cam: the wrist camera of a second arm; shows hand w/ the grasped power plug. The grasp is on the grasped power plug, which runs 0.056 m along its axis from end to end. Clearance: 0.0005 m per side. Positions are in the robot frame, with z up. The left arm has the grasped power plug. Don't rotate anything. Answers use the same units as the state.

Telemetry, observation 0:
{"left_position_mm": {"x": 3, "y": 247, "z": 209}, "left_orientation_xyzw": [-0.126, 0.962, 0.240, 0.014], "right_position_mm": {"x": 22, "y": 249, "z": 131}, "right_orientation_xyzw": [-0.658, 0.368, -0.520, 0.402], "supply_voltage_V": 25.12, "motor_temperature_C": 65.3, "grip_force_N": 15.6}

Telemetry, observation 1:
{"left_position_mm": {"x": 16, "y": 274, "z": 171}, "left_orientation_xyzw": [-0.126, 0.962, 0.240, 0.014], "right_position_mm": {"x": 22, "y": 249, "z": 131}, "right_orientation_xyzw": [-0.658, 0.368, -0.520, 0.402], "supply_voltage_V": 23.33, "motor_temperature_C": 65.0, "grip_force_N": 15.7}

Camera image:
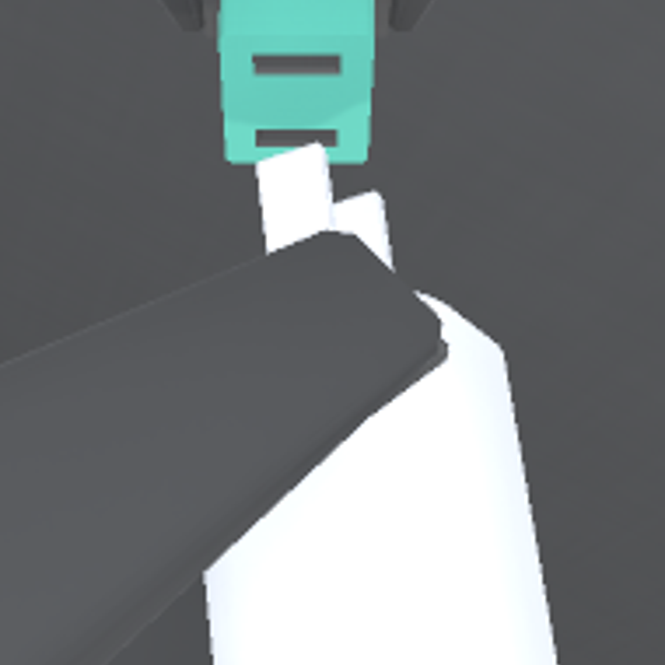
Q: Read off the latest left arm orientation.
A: [-0.126, 0.962, 0.240, 0.014]
